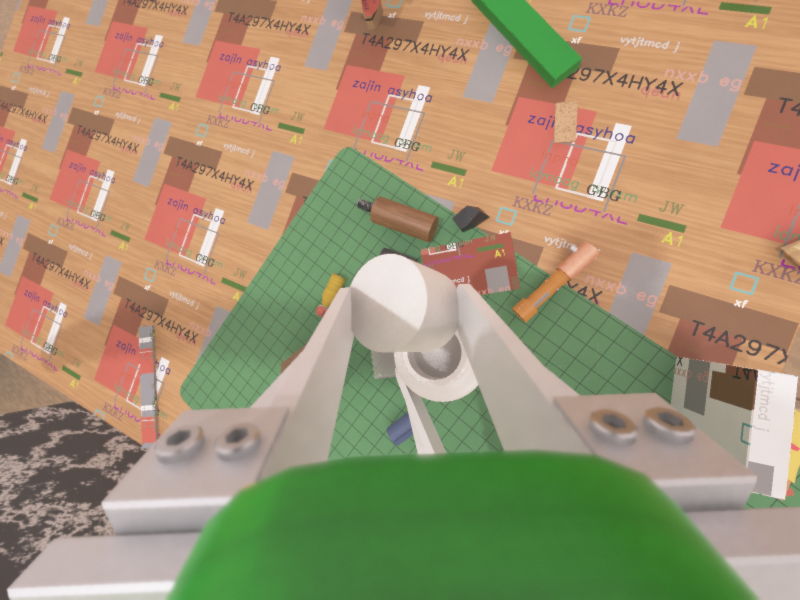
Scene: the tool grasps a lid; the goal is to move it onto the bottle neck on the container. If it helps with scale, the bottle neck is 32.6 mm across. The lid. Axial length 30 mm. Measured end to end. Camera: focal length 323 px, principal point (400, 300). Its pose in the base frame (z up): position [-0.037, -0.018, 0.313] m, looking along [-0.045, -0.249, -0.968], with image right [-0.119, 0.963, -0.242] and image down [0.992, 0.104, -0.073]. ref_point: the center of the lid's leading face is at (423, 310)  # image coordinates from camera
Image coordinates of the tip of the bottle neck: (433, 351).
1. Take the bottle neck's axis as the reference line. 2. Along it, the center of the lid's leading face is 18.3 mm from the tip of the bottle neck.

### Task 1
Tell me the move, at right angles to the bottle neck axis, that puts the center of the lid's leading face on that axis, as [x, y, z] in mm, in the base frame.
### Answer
[17.5, 3.6, 1.7]
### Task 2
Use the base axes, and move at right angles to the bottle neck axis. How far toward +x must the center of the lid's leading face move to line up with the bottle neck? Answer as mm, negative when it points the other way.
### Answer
17.5
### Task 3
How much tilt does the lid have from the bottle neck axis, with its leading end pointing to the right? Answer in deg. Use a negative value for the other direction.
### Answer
18
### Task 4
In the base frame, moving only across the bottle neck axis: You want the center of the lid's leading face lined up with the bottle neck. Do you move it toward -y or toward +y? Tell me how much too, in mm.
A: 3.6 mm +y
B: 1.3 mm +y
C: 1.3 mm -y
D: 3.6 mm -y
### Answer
A
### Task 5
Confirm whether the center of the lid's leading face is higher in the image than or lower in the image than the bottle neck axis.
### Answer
Higher
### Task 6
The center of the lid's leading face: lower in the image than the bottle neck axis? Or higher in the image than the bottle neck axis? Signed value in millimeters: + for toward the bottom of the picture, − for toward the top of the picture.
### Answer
-17.9
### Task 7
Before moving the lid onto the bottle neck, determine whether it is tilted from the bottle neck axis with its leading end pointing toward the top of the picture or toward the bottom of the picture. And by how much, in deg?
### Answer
1° up
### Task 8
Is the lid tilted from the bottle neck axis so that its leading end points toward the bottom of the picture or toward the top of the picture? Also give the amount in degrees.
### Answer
1° up
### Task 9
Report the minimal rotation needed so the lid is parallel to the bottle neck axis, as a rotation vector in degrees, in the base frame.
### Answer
[-18, -4, -2]
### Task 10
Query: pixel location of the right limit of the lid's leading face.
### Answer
(462, 307)
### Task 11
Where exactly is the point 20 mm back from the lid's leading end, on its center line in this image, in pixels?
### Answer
(398, 305)
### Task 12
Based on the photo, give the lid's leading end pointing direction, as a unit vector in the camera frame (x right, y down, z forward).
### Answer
[0.55, 0.13, 0.83]
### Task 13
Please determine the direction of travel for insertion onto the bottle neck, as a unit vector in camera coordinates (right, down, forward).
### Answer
[0.27, 0.16, 0.95]
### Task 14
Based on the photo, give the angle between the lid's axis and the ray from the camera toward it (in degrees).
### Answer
30
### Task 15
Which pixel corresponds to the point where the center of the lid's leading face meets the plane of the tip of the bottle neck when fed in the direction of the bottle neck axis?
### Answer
(431, 315)
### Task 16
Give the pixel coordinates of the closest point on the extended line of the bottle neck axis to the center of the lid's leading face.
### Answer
(426, 351)
